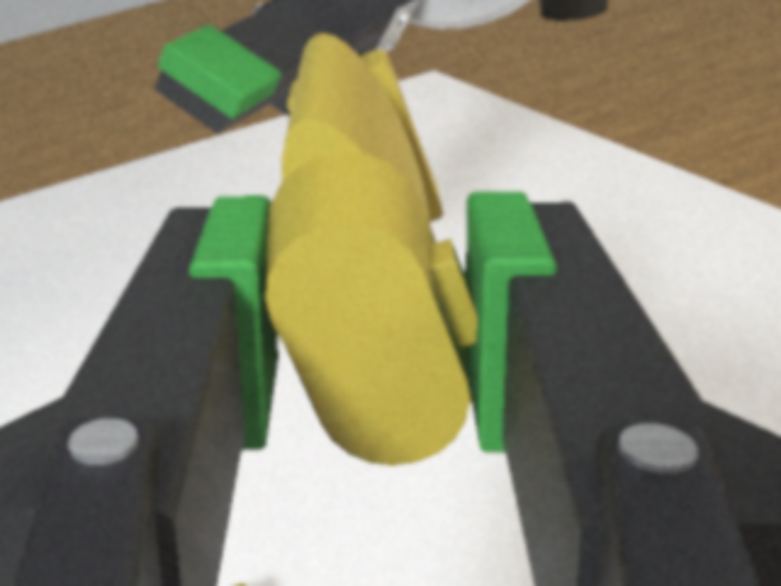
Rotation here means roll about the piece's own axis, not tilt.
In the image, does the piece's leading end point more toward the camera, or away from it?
away
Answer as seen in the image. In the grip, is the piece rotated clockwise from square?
no
